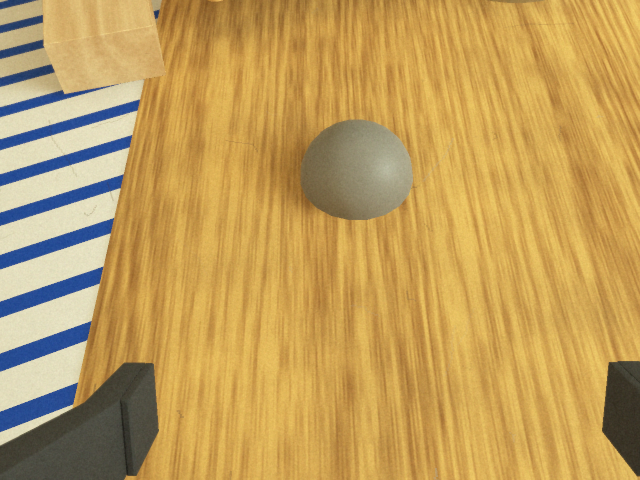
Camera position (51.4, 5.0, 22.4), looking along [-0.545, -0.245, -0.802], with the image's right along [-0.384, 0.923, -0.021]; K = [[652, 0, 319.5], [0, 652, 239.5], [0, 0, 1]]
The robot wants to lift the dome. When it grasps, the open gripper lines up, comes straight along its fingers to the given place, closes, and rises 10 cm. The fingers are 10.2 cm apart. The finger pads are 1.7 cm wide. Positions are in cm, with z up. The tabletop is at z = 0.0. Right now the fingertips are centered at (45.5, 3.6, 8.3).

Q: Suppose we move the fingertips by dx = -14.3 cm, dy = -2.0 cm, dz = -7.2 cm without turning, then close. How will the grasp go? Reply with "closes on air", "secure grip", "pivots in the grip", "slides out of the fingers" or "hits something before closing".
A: hits something before closing

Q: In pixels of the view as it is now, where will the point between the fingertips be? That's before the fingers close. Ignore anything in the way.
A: (436, 163)

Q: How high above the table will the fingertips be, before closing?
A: 1.1 cm

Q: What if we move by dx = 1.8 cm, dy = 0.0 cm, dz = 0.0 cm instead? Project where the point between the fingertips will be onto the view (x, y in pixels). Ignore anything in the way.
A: (351, 470)

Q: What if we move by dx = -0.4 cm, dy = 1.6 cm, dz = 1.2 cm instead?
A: (459, 382)

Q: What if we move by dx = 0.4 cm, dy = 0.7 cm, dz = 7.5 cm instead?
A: (450, 209)
